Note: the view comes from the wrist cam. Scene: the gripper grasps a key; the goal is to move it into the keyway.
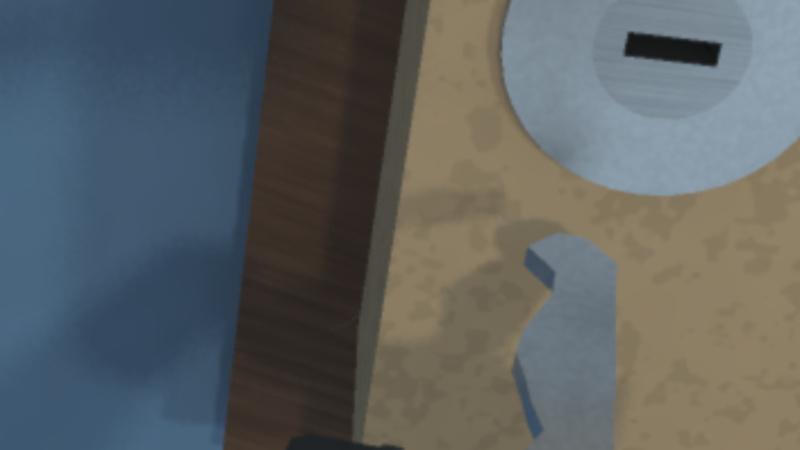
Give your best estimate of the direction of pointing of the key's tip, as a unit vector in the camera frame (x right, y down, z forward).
[0.04, -0.45, 0.89]

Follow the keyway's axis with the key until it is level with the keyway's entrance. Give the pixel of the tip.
(564, 203)

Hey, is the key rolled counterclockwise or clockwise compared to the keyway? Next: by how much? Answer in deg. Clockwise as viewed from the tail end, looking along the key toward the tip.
2° clockwise

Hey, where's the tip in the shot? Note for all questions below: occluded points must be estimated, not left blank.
(569, 244)

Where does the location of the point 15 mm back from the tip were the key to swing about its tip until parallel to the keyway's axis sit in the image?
(583, 348)

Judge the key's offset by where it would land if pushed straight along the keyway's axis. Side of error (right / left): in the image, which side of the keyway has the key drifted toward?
Left

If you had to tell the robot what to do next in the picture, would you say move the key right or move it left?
I'd say move it right.

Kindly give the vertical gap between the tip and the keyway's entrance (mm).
7

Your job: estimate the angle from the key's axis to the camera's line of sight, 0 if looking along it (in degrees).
33

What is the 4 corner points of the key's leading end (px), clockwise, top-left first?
(558, 232), (585, 237), (580, 256), (553, 251)

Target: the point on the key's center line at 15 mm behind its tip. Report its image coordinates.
(564, 348)

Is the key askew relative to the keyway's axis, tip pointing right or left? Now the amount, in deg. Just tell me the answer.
6° right

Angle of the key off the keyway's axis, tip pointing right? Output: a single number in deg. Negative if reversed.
+6

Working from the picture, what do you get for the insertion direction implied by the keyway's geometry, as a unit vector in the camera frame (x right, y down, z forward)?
[-0.06, -0.45, 0.89]

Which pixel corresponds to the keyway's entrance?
(672, 49)

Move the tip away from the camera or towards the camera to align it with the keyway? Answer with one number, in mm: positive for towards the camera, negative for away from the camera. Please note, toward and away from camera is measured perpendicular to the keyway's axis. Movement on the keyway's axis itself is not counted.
+13
